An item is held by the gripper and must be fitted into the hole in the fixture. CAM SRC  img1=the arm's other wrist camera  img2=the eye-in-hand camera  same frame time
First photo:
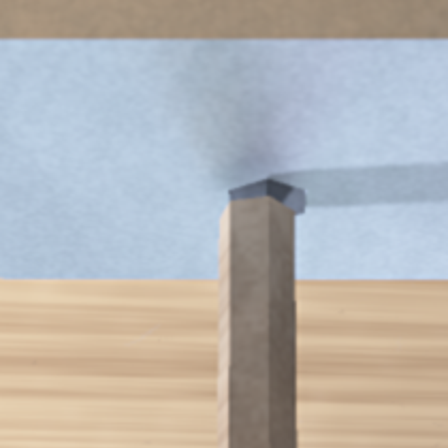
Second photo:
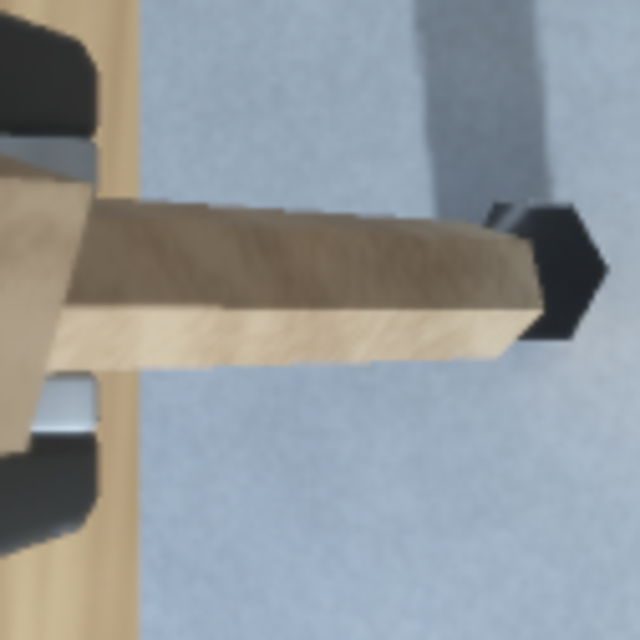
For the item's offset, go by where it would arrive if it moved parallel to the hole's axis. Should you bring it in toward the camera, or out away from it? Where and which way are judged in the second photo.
In toward the camera
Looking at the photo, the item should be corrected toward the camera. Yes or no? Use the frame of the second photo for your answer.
Yes
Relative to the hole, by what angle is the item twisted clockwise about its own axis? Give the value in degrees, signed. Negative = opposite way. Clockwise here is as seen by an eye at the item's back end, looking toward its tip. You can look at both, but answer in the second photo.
17
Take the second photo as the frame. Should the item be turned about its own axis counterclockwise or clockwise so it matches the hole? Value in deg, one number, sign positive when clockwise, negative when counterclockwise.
-17
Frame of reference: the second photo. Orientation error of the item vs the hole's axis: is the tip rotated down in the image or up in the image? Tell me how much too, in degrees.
0 deg
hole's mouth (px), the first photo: (267, 201)
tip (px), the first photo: (257, 215)
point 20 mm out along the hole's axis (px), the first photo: (268, 402)
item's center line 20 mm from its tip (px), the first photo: (257, 421)
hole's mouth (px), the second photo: (532, 270)
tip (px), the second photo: (481, 289)
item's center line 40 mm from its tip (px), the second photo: (73, 282)
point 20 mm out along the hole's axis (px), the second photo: (362, 264)
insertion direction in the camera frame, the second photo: [0.54, 0.00, 0.84]
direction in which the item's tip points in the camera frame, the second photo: [0.54, 0.00, 0.84]
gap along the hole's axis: 0.24 cm
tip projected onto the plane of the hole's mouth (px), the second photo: (500, 290)
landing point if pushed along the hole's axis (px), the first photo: (257, 191)
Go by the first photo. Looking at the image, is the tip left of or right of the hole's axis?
left
